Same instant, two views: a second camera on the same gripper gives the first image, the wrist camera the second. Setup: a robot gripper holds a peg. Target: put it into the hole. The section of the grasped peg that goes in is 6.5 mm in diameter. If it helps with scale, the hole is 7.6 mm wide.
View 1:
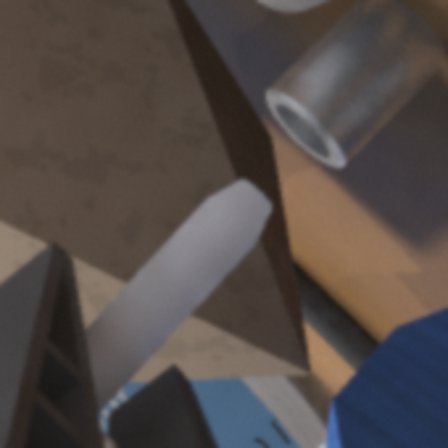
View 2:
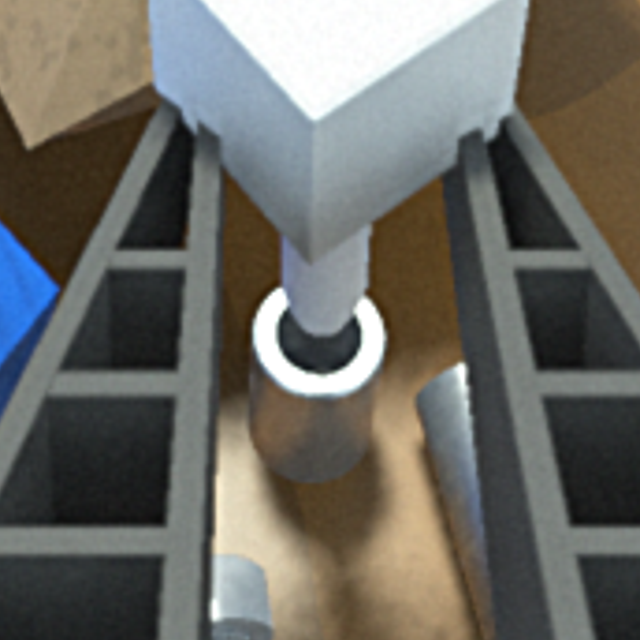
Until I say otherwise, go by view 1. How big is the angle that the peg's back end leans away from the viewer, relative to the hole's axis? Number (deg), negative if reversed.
0
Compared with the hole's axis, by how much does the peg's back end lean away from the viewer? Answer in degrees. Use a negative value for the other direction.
0
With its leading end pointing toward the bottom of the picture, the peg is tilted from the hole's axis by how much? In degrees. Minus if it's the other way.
-2
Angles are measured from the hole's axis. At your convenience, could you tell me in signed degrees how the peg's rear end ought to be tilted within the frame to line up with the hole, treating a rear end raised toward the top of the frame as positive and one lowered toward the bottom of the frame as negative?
+2°
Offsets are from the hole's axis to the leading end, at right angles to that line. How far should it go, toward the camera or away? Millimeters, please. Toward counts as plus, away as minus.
-2 mm
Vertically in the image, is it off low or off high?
Low
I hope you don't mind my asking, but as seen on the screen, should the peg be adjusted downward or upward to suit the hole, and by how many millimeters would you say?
Upward, 1 mm
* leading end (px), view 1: [256, 194]
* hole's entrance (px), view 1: [302, 130]
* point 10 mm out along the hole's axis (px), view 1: [234, 198]
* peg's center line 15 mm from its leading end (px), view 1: [154, 304]
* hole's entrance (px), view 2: [319, 334]
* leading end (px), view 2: [322, 311]
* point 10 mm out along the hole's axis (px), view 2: [326, 271]
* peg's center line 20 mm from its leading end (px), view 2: [327, 172]
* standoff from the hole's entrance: 9 mm
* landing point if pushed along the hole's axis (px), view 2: [316, 364]
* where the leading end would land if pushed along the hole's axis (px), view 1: [315, 135]
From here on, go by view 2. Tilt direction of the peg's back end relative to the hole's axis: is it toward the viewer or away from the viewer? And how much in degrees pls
toward, 1 degree
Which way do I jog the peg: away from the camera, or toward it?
away
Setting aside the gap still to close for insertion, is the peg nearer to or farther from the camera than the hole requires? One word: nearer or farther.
nearer
